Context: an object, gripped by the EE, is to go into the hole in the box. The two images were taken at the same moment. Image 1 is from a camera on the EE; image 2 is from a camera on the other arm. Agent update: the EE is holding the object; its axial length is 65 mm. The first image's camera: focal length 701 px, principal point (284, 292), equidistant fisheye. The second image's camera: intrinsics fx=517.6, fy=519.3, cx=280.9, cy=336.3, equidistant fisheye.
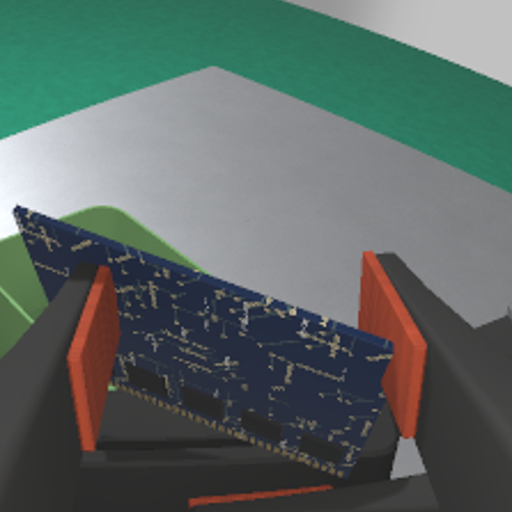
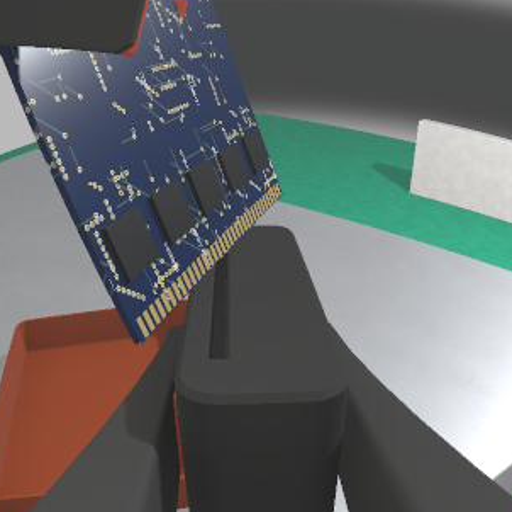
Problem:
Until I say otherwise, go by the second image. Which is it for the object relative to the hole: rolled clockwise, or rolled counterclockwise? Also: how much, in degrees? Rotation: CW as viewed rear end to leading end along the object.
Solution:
clockwise, 26°
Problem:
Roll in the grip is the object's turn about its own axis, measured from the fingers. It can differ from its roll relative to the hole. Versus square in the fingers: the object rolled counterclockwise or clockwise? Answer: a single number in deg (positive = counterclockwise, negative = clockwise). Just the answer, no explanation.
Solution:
-25
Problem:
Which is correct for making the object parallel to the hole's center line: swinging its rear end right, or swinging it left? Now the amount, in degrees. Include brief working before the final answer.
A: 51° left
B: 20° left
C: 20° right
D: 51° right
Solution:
Leading end at (226, 251)
30 mm back along its center line: (174, 121)
If it were straight, that would be at (225, 111)
The difference has a component of 51.1 px left
At about 4.94 px/mm, that's 51.1 / 4.94 = 10.3 mm
Its rear end leans asin(10.3 / 30) = 20° that way, so its leading end points right
So: C
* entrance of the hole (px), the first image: (209, 442)
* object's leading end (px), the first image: (208, 423)
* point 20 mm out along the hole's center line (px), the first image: (205, 385)
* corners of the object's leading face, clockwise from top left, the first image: (86, 369), (343, 471), (341, 477), (83, 374)
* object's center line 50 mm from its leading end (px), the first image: (199, 320)
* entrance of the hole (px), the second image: (220, 274)
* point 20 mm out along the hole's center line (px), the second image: (218, 185)
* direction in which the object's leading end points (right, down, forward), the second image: [0.32, 0.82, 0.46]
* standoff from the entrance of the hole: 5.5 mm
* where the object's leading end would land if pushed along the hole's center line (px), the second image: (226, 274)
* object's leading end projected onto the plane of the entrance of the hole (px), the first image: (209, 437)
